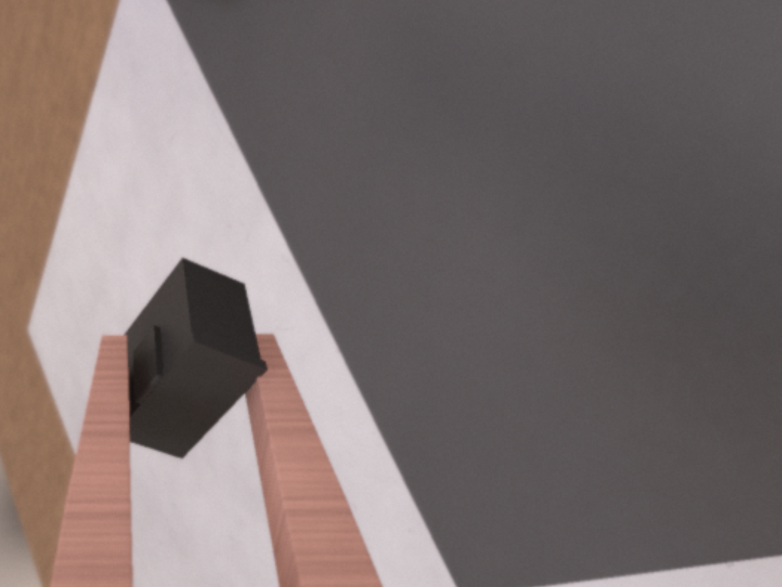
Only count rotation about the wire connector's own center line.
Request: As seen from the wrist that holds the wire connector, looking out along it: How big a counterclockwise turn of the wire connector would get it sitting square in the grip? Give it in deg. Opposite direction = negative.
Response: +28

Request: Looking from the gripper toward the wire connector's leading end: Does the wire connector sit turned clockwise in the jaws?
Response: Yes
